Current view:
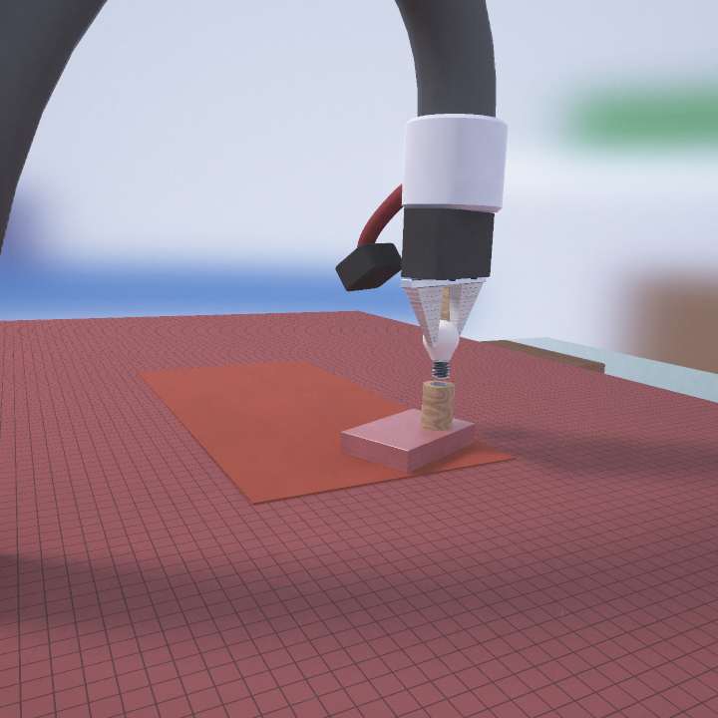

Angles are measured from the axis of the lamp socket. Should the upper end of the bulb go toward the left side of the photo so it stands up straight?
No
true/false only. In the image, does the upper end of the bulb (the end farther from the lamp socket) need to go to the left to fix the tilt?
false
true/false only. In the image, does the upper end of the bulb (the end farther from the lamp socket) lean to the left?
true
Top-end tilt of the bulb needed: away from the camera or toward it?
The top end needs tilting 5° toward the camera.
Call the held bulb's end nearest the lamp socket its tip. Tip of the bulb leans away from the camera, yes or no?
No
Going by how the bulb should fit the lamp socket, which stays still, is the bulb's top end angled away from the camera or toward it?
The top end is angled 5 degrees away from the camera.
